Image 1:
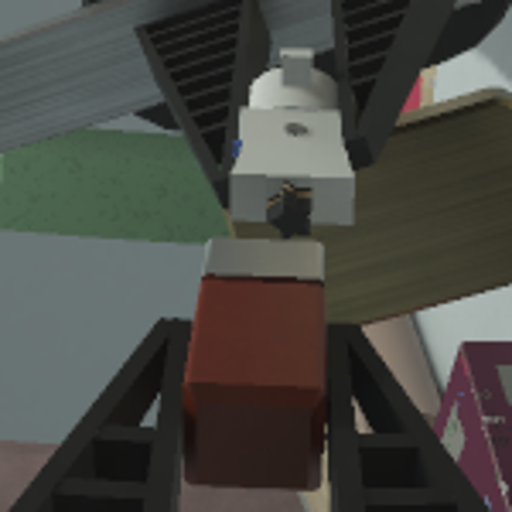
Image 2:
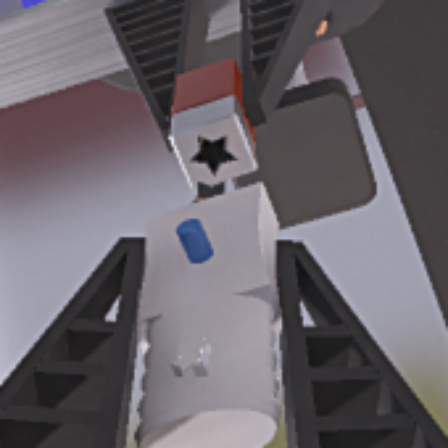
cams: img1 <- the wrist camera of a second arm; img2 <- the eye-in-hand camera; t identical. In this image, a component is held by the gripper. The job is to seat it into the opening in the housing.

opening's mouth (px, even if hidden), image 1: [264, 285]

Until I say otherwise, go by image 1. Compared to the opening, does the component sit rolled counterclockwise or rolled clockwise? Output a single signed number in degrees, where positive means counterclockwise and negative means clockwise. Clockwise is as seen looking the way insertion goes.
0

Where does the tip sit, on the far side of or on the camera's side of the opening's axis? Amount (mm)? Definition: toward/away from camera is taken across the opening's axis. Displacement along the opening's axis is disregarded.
5.8 mm to the far side

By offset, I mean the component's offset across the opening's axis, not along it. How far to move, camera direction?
5.8 mm toward the camera.
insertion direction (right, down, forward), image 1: [0.00, 0.27, -0.96]
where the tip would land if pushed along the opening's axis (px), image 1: [286, 339]
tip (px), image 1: [291, 223]
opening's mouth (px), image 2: [213, 153]
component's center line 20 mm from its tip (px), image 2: [210, 291]
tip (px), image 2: [212, 196]
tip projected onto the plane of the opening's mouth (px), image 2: [214, 115]
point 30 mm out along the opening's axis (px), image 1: [274, 152]

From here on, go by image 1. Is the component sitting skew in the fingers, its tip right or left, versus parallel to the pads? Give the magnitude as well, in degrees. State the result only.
0°
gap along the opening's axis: 23.8 mm
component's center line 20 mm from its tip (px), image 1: [293, 150]
